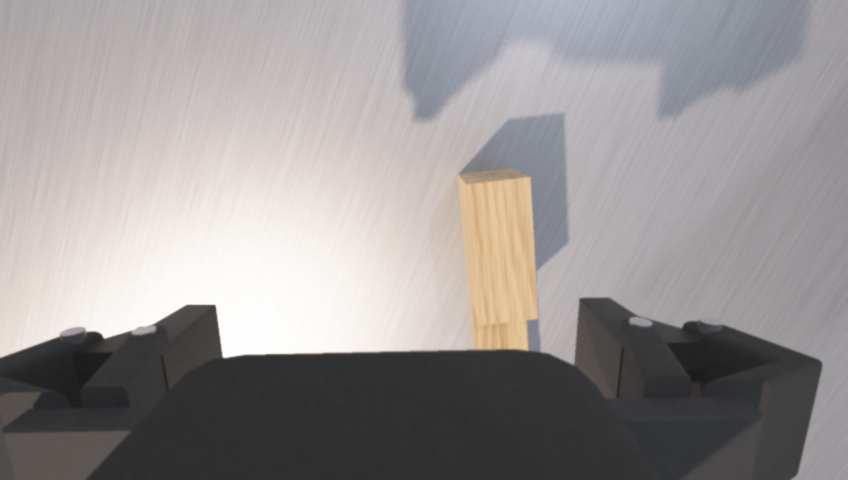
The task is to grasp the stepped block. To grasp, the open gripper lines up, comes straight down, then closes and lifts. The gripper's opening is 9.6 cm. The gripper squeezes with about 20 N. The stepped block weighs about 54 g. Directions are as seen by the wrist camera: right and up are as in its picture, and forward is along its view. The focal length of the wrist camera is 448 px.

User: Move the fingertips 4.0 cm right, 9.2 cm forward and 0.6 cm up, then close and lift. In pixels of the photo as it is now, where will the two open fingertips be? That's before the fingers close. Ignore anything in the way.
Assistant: [393, 286] and [594, 283]

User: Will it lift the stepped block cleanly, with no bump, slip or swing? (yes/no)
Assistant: yes

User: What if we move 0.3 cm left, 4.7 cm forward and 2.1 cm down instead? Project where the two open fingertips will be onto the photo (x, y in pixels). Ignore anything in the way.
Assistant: [269, 369] and [525, 365]

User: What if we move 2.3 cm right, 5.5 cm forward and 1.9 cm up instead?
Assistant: [344, 262] and [588, 258]
